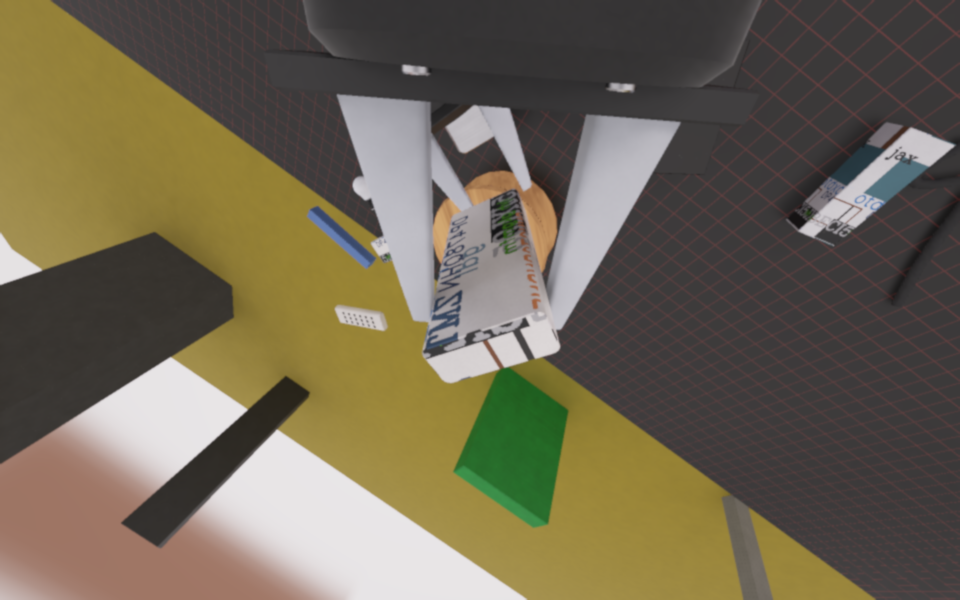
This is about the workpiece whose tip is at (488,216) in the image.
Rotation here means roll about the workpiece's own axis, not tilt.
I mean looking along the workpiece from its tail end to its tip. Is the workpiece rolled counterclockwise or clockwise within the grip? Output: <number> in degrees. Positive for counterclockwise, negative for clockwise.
29

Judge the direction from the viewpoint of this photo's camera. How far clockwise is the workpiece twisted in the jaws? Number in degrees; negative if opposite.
-29
